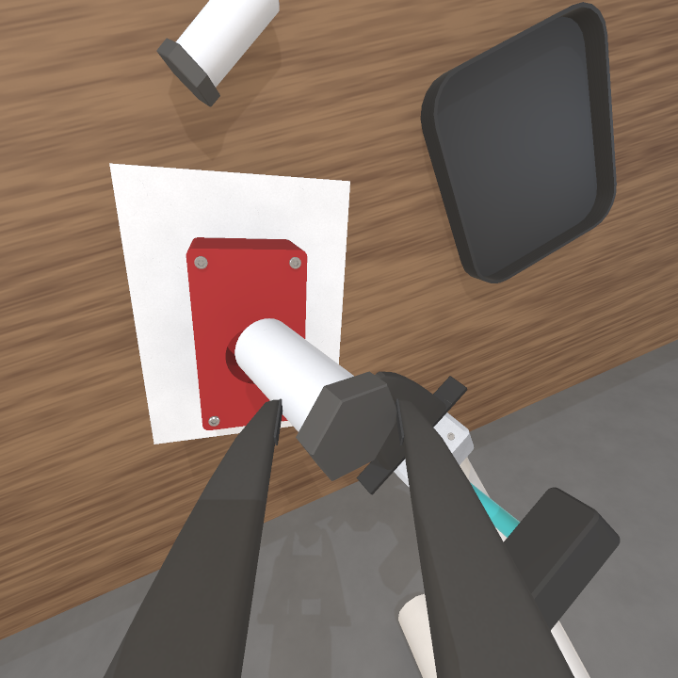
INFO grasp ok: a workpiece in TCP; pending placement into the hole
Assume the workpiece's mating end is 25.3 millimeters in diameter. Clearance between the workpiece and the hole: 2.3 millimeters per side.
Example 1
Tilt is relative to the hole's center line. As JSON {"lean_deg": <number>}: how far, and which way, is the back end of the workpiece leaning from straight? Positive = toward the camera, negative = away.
{"lean_deg": -9}
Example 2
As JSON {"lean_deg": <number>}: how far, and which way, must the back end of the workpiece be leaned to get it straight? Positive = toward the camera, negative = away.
{"lean_deg": 9}
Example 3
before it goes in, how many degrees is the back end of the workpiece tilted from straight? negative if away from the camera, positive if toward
-9°
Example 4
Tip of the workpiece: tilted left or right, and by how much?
Left by 18°
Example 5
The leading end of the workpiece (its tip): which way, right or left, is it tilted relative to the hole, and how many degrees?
Left, 18°
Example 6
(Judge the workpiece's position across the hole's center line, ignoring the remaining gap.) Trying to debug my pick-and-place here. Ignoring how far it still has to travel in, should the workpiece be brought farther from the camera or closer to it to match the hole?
Farther
